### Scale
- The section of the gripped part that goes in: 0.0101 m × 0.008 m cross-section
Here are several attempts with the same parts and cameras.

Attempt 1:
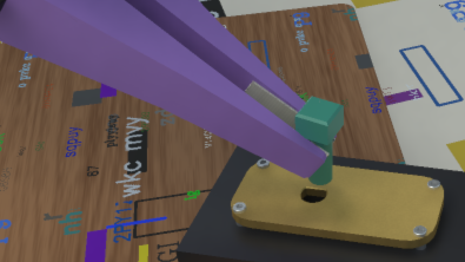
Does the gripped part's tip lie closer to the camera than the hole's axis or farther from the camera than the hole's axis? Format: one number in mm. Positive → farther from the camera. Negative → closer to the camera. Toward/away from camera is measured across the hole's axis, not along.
1.7
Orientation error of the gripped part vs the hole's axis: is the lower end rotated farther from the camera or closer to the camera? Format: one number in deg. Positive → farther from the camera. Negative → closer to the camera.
3
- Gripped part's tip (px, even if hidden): (320, 178)
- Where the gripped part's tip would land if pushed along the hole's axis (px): (321, 189)
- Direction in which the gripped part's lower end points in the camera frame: [-0.08, 0.76, 0.64]
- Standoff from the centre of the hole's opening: 6.5 mm

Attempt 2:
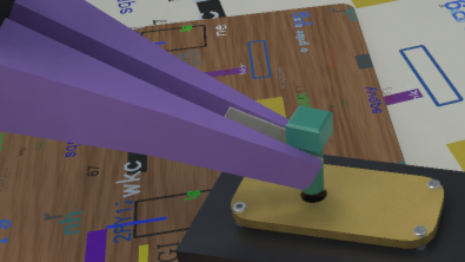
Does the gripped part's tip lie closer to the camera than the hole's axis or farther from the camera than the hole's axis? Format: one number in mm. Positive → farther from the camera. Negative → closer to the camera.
0.1
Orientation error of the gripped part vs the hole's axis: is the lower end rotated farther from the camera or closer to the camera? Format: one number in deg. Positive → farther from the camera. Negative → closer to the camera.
1
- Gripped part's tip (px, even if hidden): (312, 187)
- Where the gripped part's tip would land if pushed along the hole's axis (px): (312, 193)
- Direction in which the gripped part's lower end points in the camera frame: [-0.06, 0.78, 0.62]
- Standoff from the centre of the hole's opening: 3.3 mm

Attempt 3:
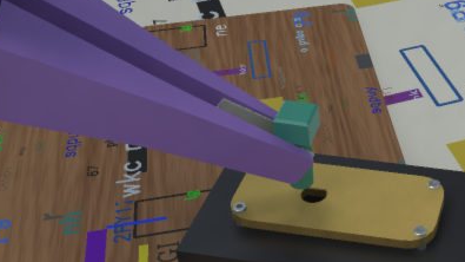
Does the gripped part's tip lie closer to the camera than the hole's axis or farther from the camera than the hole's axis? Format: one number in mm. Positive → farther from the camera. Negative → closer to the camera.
-1.0
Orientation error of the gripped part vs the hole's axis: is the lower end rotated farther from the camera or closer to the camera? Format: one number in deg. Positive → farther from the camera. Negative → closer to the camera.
1
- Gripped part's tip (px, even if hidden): (301, 182)
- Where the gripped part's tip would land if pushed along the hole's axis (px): (303, 196)
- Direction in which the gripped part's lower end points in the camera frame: [-0.04, 0.78, 0.62]
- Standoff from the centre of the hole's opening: 7.6 mm

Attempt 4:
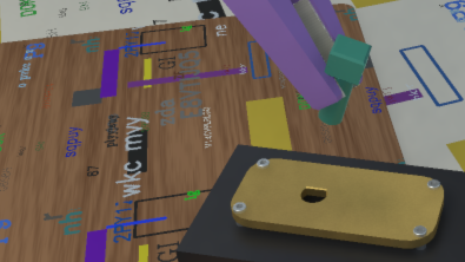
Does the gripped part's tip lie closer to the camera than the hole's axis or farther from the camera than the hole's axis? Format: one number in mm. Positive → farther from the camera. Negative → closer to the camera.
12.3
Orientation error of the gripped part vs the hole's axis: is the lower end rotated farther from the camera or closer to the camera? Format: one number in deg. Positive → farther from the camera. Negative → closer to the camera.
6
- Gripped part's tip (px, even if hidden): (329, 118)
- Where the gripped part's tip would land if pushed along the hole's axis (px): (334, 172)
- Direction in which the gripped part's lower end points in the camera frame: [-0.31, 0.72, 0.61]
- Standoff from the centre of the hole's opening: 29.5 mm

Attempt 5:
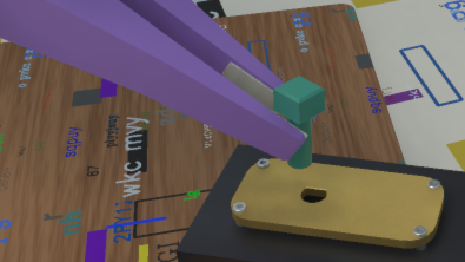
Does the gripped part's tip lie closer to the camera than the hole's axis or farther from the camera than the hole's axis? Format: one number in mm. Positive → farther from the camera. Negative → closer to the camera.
4.0
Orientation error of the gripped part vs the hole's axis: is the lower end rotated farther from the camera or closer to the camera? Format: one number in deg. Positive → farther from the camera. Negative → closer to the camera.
-2
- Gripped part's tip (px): (299, 162)
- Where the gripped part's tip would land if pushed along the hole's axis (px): (302, 188)
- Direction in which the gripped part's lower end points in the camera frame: [-0.09, 0.81, 0.57]
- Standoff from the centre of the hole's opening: 14.2 mm

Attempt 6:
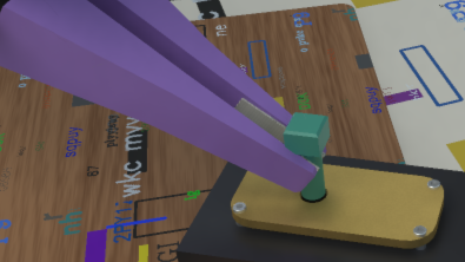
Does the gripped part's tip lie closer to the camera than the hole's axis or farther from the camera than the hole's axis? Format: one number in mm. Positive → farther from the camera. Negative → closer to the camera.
0.0
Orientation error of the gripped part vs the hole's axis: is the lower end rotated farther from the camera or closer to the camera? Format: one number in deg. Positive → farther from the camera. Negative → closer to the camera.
0
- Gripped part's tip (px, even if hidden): (313, 193)
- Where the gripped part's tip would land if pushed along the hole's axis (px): (313, 193)
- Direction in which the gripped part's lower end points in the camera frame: [-0.01, 0.79, 0.61]
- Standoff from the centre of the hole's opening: 0.1 mm
